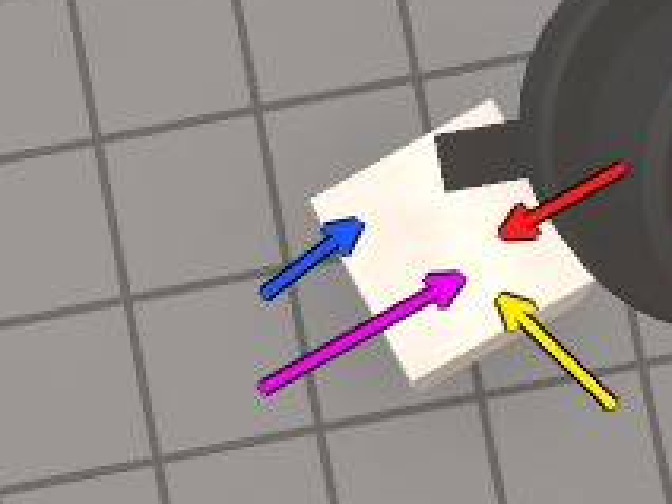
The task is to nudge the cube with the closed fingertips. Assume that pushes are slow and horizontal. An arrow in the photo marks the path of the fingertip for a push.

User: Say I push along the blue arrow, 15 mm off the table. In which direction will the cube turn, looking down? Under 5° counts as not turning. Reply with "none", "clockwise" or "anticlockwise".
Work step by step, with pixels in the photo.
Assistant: The push goes from (266, 293) to (355, 225).
In the photo, it goes mostly right.
The center of mass is at (452, 254). Projected to the push's height, it's at (452, 261).
The push's line passes above the center of mass.
Pushing right, above the center of mass, turns it clockwise.
Answer: clockwise
